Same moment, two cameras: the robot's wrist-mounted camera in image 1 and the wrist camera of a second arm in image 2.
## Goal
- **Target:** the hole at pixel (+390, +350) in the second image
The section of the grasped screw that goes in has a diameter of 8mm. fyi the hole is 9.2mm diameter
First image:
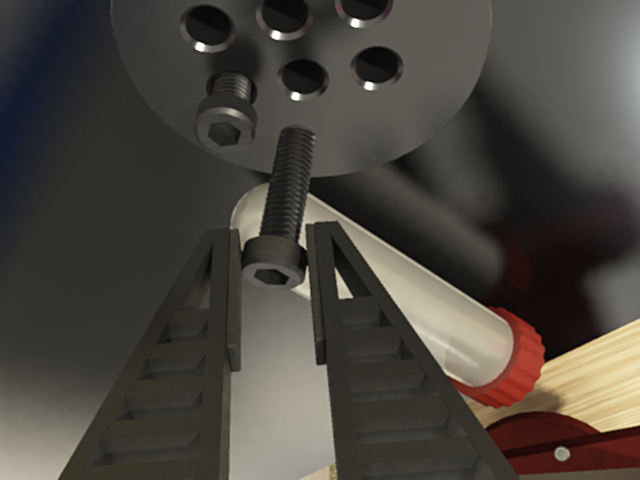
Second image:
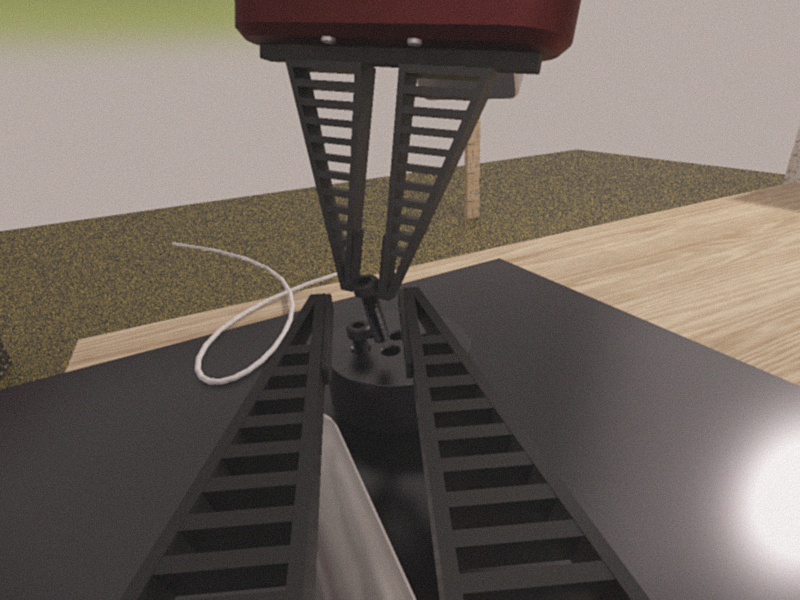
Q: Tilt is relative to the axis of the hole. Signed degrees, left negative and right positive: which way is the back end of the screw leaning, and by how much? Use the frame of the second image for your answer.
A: -10°

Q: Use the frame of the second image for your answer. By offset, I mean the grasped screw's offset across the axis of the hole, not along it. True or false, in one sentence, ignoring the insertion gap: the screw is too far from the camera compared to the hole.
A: False, it is not too far from the camera.

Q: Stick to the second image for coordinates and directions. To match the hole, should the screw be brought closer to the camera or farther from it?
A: Farther

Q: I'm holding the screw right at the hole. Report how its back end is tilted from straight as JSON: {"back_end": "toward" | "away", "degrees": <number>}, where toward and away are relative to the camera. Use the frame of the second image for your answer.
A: {"back_end": "toward", "degrees": 6}

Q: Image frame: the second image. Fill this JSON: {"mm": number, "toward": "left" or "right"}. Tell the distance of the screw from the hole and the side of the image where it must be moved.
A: {"mm": 3.6, "toward": "right"}
